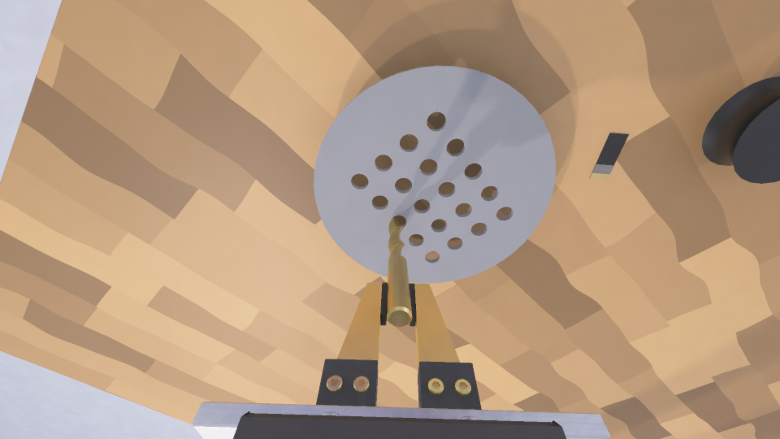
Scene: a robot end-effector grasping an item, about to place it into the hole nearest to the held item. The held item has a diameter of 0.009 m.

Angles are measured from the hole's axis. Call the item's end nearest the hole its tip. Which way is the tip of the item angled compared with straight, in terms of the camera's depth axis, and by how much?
Away from the camera, 12°

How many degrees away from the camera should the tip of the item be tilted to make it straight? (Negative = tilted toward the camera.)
-12°

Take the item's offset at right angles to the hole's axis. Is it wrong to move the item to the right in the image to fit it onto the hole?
No

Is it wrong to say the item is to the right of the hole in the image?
Yes

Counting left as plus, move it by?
-2 mm
